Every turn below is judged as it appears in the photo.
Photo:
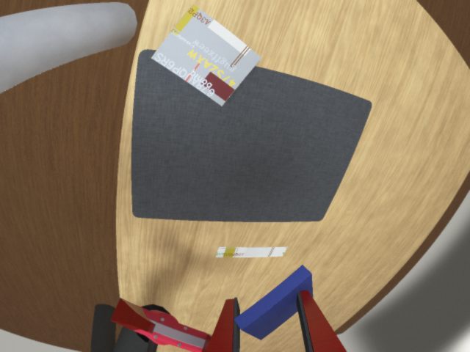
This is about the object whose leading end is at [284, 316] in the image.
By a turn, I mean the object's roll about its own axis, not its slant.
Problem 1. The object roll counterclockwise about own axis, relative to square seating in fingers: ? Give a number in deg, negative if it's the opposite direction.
32
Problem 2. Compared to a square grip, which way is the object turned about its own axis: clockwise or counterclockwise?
Counterclockwise
